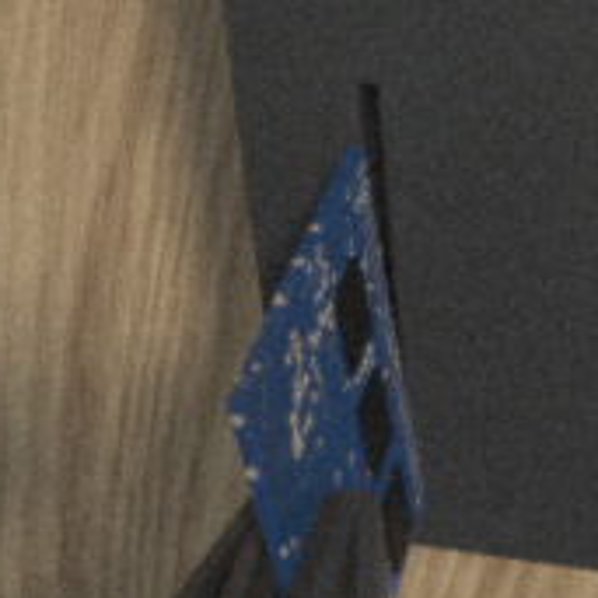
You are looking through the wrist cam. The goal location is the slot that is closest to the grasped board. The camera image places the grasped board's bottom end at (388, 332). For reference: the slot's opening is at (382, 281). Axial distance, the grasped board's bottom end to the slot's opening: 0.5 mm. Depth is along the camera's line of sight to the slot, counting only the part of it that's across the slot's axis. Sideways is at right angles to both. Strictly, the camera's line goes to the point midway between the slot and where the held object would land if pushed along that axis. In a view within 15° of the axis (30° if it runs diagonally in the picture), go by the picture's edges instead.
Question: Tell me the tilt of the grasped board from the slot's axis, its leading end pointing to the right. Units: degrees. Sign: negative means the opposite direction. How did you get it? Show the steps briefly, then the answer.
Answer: Leading end at (388, 332)
20 mm back along its center line: (348, 445)
If it were straight, that would be at (328, 442)
The difference has a component of 18.9 px to the right
At about 9.67 px/mm, that's 18.9 / 9.67 = 2.0 mm
Its tail end leans asin(2.0 / 20) = 6° that way, so its leading end points to the left
Answer: -6
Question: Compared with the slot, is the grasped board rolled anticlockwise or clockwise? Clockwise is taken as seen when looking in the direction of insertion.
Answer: anticlockwise
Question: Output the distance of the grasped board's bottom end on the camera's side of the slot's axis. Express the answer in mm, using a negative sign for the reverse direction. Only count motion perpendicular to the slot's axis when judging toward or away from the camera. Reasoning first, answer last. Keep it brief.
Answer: Leading end at (388, 332), slot at (382, 281)
Gap along the axis ≈ 0.5 mm
Pushed straight in, it lands at (389, 329)
Its miss has a component of 37.1 px further from the camera
Scale that way ≈ 6.81 px/mm
Offset = 37.1 / 6.81 = 5.4 mm
Answer: -5.4
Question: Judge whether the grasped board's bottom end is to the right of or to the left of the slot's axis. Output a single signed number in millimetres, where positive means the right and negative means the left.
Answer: 3.4
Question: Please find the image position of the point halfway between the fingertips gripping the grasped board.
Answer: (320, 508)
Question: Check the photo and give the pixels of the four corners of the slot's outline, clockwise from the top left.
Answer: (355, 85), (374, 87), (410, 450), (393, 448)
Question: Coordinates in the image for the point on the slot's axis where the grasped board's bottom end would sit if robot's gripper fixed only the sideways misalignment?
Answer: (381, 284)
